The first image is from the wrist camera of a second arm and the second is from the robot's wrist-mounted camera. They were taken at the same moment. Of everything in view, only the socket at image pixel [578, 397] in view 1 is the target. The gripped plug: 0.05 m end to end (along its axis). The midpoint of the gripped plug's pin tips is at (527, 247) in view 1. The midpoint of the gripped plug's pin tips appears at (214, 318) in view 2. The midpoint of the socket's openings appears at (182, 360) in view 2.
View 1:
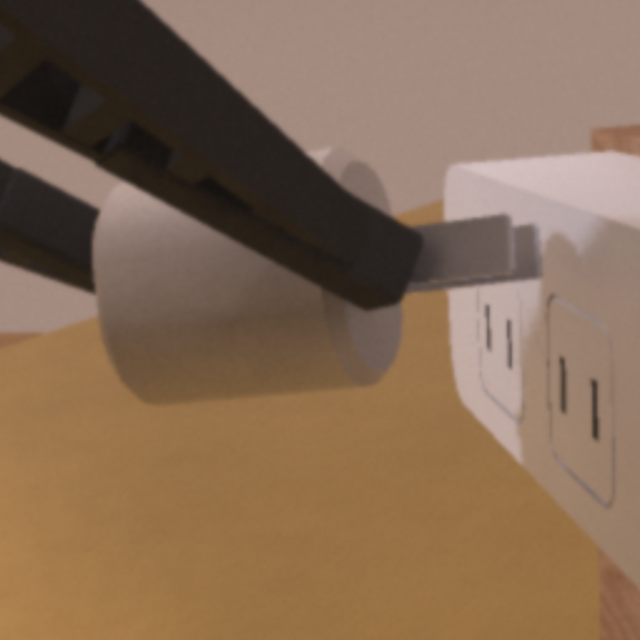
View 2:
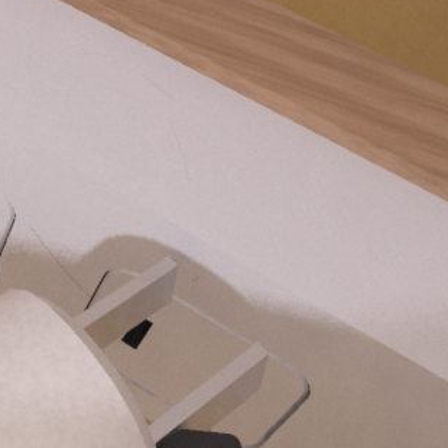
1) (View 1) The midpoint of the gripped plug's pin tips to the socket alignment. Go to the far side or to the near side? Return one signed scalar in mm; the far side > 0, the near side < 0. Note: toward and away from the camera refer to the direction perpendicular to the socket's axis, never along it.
2

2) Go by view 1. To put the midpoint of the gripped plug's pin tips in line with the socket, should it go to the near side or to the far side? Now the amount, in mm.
Far side, 2 mm

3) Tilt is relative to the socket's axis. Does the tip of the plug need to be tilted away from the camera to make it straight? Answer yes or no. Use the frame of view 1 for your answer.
yes

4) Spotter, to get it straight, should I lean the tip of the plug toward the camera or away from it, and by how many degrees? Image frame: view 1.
Away from the camera, 28°

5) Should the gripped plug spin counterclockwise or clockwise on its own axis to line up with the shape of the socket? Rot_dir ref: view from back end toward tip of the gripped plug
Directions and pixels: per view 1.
Clockwise

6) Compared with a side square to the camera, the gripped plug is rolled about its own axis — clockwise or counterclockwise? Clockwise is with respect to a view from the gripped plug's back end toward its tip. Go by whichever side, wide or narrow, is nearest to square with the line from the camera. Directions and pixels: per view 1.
Counterclockwise
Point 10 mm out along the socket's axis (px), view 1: (493, 406)
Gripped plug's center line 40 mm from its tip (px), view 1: (207, 287)
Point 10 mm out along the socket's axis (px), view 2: (157, 432)
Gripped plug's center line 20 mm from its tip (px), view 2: (73, 421)
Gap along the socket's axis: 5 mm
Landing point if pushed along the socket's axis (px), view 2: (226, 282)
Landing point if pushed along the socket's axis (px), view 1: (571, 243)
